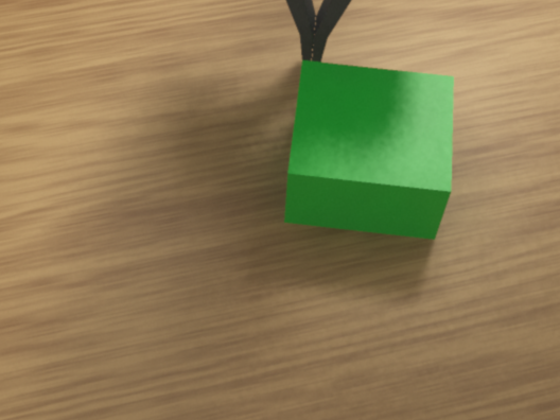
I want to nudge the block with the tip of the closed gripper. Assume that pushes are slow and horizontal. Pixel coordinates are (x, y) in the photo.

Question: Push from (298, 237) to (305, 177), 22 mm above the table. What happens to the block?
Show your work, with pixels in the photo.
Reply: In the photo, it goes mostly up.
The center of mass is at (368, 149).
The push's line passes left of the center of mass.
Pushing up, left of the center of mass, turns it clockwise.
Answer: It slides, and turns clockwise by about 15° (seen from above).
